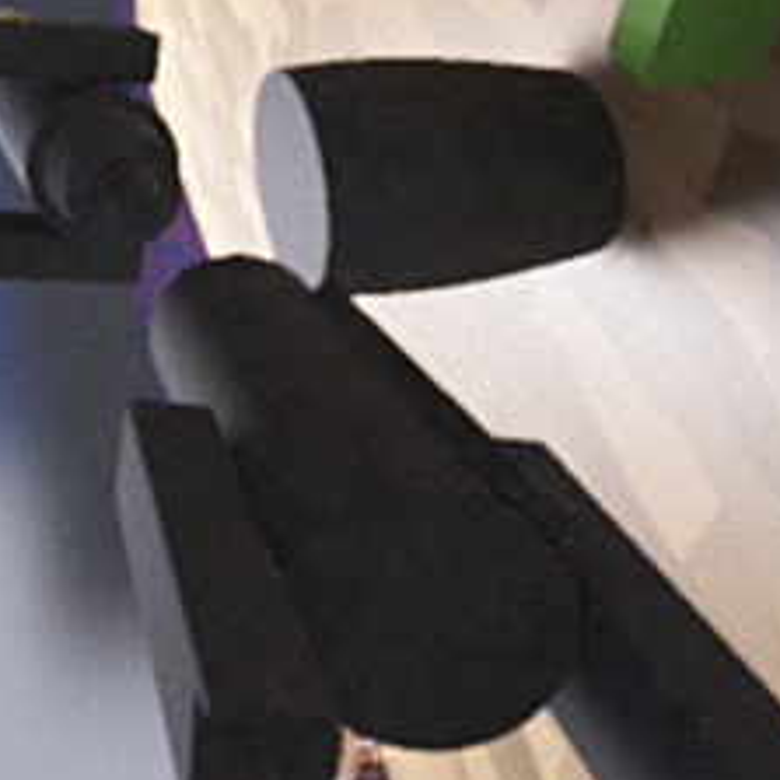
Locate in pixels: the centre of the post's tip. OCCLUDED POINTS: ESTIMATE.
(139, 206)
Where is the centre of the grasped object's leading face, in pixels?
(236, 333)
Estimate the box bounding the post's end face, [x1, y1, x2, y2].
[117, 186, 160, 227]
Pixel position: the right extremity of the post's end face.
(160, 207)
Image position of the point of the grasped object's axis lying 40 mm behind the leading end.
(374, 545)
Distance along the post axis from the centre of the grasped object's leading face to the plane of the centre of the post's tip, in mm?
2.8 mm
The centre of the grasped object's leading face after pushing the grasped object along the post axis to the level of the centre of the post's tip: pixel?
(227, 323)
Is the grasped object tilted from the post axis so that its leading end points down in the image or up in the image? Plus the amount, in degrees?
Down, 0.1°
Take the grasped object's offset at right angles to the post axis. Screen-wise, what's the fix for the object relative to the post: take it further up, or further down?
Take it further up on the screen.
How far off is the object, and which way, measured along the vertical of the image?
13.3 mm toward the bottom
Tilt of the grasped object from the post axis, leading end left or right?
Right
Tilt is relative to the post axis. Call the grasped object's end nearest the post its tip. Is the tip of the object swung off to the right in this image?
Yes.
